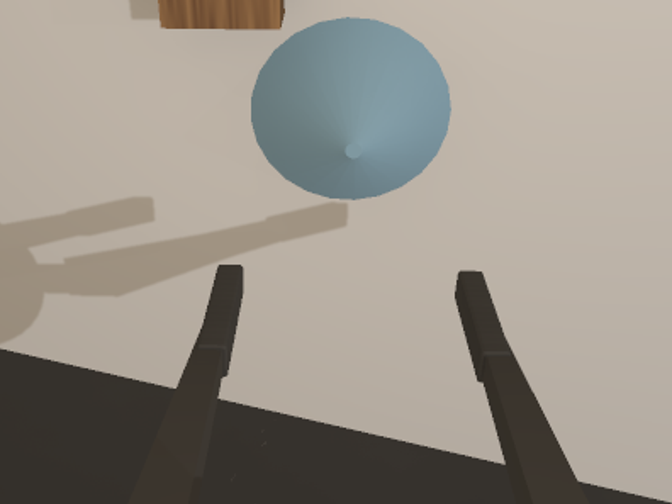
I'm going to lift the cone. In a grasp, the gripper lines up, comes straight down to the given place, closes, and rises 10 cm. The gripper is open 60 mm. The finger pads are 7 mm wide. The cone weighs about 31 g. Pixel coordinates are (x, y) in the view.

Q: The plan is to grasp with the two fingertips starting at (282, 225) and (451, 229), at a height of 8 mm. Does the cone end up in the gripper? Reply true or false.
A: false
